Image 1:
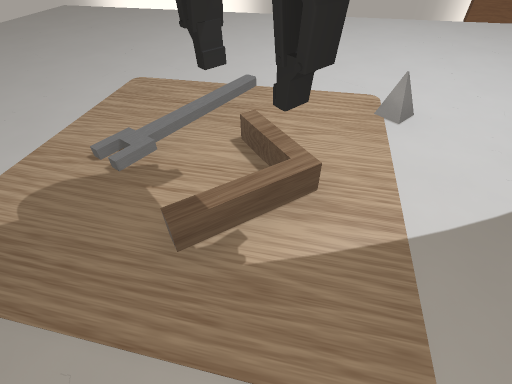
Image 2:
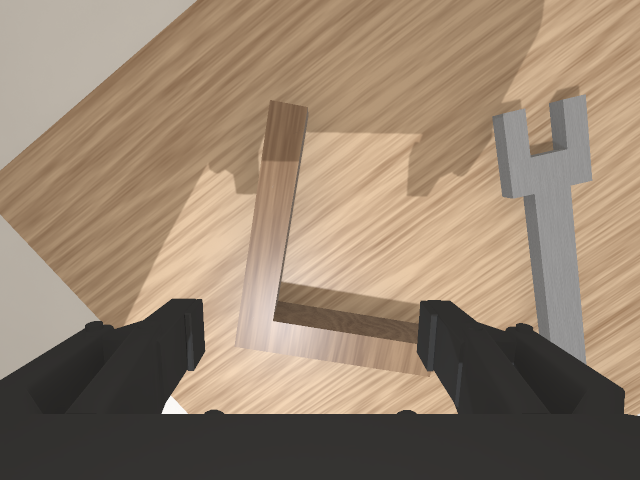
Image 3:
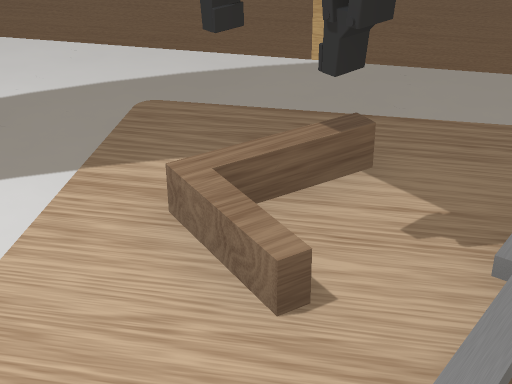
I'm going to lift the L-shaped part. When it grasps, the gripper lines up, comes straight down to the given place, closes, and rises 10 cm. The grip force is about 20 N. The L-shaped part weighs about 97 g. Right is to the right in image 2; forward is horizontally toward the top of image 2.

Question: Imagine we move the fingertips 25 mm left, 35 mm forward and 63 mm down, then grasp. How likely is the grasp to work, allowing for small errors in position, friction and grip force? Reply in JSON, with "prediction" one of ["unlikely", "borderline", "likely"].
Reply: {"prediction": "unlikely"}

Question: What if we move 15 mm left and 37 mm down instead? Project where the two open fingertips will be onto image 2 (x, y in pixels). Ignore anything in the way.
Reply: (194, 293) and (365, 294)

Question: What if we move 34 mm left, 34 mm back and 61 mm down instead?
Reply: (179, 335) and (325, 336)

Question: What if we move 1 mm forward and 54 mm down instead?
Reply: (234, 279) and (389, 280)

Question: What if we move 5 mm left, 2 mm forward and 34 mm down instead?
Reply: (214, 290) and (388, 291)
